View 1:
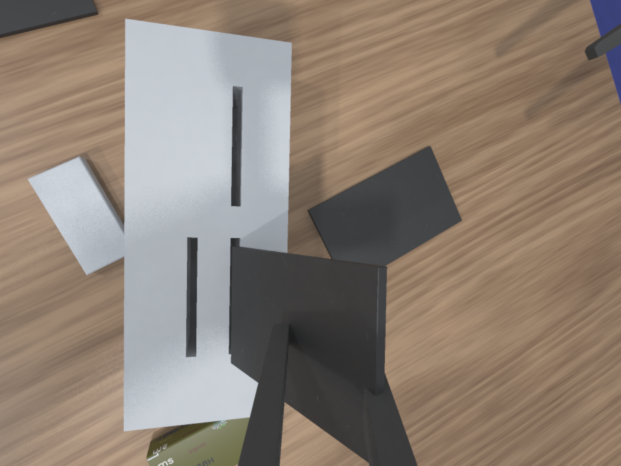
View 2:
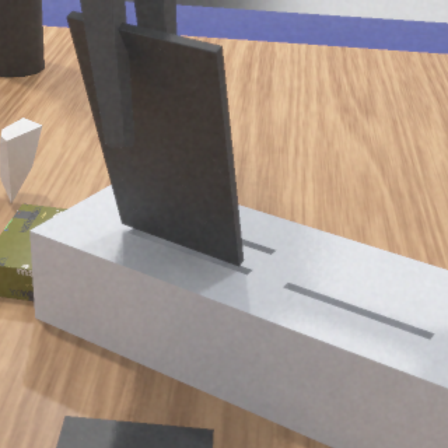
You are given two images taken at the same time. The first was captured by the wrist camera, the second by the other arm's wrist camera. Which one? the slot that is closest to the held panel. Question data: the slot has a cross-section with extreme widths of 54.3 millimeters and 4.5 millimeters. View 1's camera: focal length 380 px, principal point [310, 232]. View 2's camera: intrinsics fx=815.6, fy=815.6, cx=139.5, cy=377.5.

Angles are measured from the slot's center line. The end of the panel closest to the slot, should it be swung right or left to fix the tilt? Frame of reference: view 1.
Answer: It should be swung right.
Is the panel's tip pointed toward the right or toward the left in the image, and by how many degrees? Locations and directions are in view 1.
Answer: Toward the left, 21.4°
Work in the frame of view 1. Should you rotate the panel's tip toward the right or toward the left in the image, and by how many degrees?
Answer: Toward the right, 21.4°
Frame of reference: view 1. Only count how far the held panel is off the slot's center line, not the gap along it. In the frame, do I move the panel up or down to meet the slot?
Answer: up
